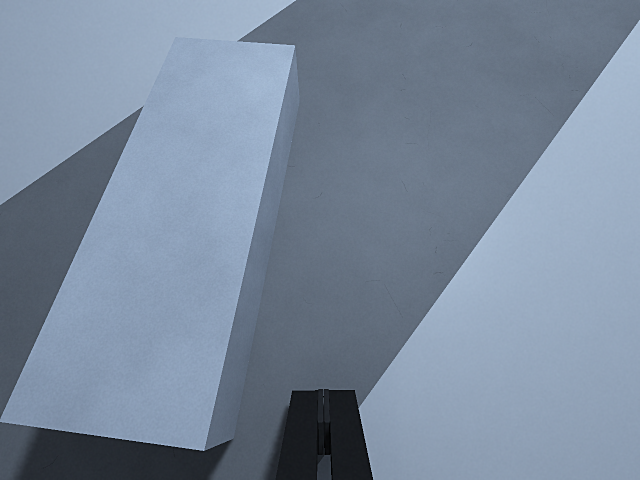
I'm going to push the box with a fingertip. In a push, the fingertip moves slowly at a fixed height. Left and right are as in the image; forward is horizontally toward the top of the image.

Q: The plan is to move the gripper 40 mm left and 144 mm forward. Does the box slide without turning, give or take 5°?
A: No
